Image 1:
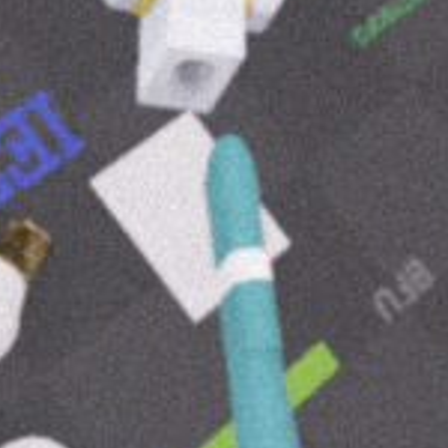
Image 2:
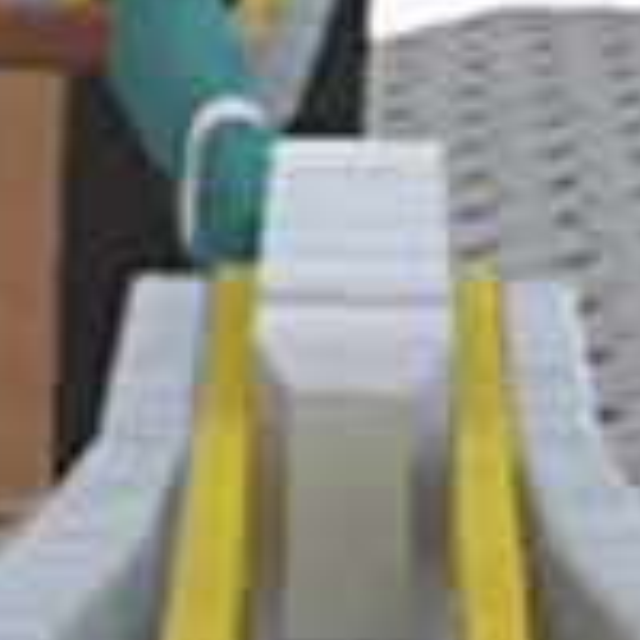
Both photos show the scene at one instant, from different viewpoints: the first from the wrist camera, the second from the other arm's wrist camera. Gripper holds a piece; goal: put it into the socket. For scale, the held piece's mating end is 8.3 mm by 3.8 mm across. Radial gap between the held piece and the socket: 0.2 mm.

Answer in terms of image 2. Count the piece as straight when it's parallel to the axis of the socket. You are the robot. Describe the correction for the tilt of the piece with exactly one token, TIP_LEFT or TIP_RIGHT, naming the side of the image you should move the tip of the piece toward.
TIP_LEFT

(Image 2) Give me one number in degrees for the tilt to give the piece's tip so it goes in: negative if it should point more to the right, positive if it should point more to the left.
+9°

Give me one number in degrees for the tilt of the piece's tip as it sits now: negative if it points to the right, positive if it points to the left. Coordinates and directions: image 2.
-9°

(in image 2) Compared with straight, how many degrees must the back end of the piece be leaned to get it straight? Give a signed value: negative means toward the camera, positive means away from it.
-2°

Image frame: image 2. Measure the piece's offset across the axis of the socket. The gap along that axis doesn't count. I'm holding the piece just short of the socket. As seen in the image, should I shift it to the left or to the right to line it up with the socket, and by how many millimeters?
To the right, 4.1 mm

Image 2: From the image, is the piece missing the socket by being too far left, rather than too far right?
Yes

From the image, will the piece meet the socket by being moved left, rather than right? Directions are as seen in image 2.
No

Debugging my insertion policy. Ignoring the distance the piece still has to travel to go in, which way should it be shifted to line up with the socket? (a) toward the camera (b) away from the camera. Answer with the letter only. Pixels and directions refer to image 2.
a

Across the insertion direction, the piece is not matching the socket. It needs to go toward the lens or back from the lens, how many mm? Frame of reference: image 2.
Toward the lens, 2.0 mm.
